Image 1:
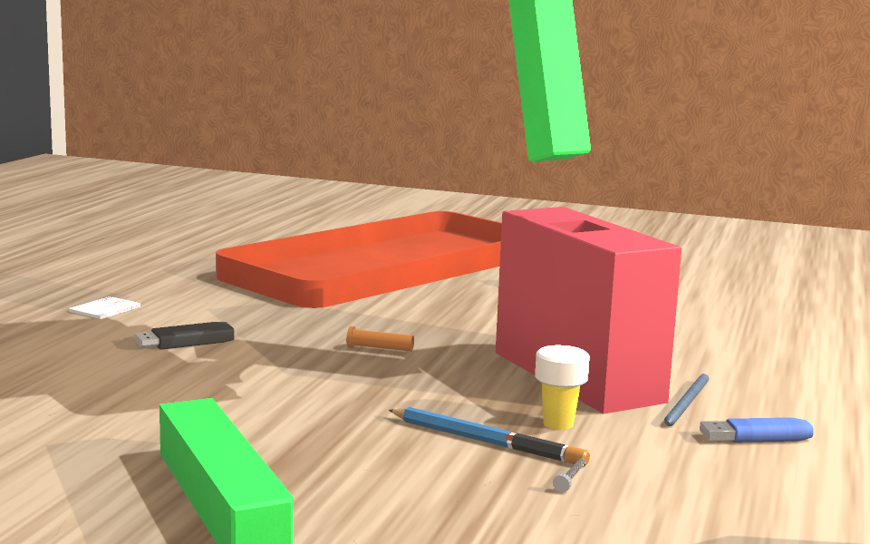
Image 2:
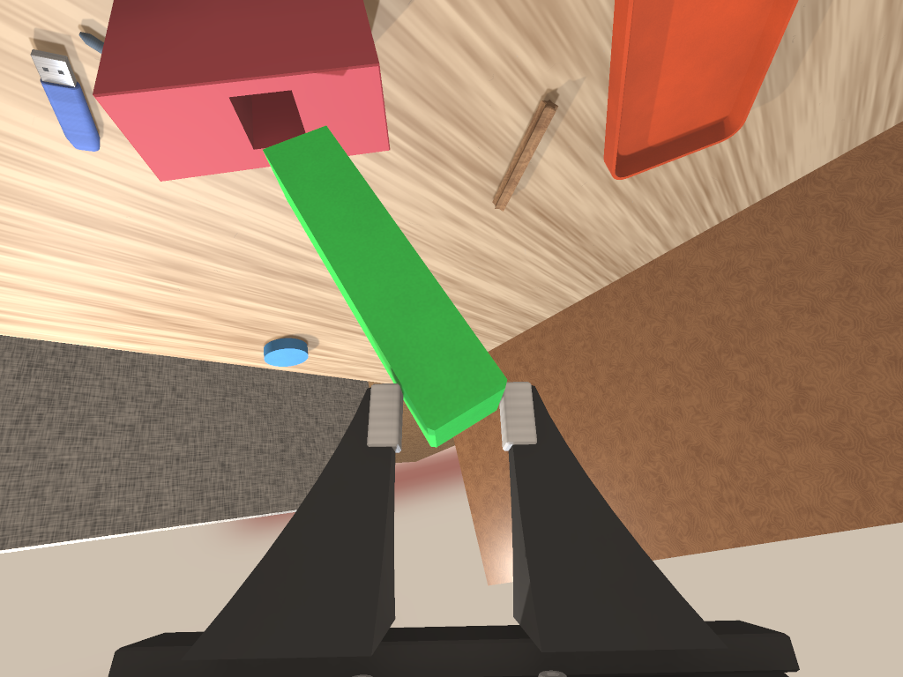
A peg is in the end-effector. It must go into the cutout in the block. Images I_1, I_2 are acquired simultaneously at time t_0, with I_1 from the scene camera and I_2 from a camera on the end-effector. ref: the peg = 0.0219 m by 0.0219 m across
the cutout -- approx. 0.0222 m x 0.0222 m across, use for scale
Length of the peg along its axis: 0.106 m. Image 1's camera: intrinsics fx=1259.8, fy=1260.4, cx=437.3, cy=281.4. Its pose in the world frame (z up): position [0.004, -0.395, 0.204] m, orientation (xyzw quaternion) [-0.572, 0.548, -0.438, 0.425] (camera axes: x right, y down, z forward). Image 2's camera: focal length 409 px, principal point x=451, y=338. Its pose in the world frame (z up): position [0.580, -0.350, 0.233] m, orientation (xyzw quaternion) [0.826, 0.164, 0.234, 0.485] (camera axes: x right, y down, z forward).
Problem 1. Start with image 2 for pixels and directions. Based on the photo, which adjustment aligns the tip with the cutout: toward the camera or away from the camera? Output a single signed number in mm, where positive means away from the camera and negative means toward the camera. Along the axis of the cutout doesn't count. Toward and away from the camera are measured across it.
8
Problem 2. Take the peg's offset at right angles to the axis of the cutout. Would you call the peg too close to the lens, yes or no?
Yes
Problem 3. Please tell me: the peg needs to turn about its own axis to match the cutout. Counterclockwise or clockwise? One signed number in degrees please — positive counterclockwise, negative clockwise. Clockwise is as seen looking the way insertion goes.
-1.3
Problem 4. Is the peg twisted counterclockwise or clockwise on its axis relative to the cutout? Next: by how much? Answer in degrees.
1.3 deg counterclockwise
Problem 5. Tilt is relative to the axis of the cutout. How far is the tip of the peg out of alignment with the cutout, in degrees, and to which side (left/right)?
17.8 degrees, left
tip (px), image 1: x=559, y=157
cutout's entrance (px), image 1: x=579, y=226
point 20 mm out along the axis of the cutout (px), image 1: x=581, y=185
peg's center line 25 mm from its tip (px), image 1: x=553, y=106
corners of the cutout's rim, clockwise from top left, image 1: x=547, y=223, x=584, y=220, x=611, y=229, x=573, y=232
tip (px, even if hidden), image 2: x=304, y=162
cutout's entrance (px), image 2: x=271, y=121
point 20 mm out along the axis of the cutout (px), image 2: x=273, y=157
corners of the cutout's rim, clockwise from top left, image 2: x=228, y=97, x=291, y=90, x=308, y=142, x=253, y=149
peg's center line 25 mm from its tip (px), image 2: x=334, y=209
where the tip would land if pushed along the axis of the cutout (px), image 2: x=297, y=103
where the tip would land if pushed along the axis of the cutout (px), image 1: x=555, y=222
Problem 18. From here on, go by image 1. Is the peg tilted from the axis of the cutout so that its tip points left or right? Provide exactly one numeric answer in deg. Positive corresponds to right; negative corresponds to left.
10.7
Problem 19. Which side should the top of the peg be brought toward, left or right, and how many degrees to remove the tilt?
Right, 10.7°
